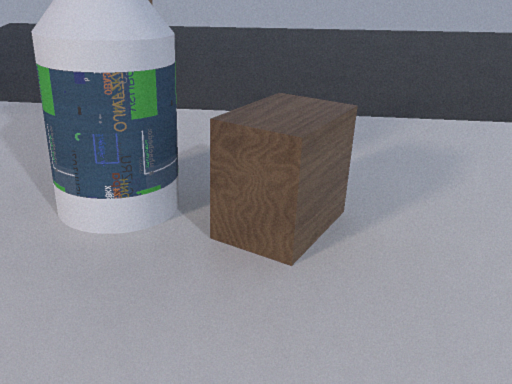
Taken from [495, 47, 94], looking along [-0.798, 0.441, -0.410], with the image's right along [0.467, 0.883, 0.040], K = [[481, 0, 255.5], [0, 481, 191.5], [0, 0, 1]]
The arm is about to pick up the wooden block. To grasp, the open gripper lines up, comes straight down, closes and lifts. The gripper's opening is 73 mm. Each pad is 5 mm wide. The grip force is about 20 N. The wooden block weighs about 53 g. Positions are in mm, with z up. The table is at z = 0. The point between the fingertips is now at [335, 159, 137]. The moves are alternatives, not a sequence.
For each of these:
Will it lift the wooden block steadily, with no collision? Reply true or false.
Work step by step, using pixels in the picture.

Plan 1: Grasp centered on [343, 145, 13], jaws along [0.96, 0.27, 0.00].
Open fingertips: [228, 167] and [359, 226]
Their height above the table: 13 mm
Way in: clear.
The fingers overlap it by 35 mm from their tips.
Width at the pads: 42 mm
Once gripped, the pads press on it about 5° from head-on.
Weight: about 53 g
Center of mass: [285, 170], 3 mm horizontally from the middle of where it's gripped
The pads can hold that.
Answer: true

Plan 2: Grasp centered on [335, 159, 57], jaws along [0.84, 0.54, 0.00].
Open fingertips: [233, 66] and [402, 91]
Their height above the table: 57 mm
Way in: clear.
Between the pads: nothing. They close 10 mm short of it.
Answer: false

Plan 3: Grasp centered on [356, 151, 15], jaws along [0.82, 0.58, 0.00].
Open fingertips: [233, 179] and [409, 220]
Their height above the table: 15 mm
Way in: clear.
The fingers overlap it by 33 mm from their tips.
Width at the pads: 35 mm
Once gripped, the pads press on it head-on.
Weight: about 53 g
Center of mass: [285, 170], 1 mm horizontally from the middle of where it's gripped
The pads can hold that.
Answer: true

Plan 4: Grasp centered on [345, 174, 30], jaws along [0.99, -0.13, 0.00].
Open fingertips: [310, 123] and [402, 179]
Their height above the table: 30 mm
Way in: clear.
The fingers overlap it by 18 mm from their tips.
They meet a corner or a slope.
That's too steep for friction to hold.
Answer: false

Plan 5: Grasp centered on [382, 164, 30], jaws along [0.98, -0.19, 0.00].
Open fingertips: [345, 149] and [462, 234]
Their height above the table: 30 mm
Way in: a finger hits the wooden block at [345, 107].
Answer: false

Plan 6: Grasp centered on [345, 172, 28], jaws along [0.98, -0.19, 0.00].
Open fingertips: [310, 126] and [392, 185]
Their height above the table: 28 mm
Way in: clear.
The fingers overlap it by 20 mm from their tips.
They meet a corner or a slope.
That's too steep for friction to hold.
Answer: false

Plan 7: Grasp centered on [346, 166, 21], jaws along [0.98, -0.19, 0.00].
Open fingertips: [300, 142] and [378, 207]
Their height above the table: 21 mm
Way in: clear.
The fingers overlap it by 27 mm from their tips.
They meet a corner or a slope.
That's too steep for friction to hold.
Answer: false

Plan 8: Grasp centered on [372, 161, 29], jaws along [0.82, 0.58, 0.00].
Open fingertips: [276, 157] and [475, 199]
Their height above the table: 29 mm
Way in: a finger hits the wooden block at [277, 112].
Answer: false
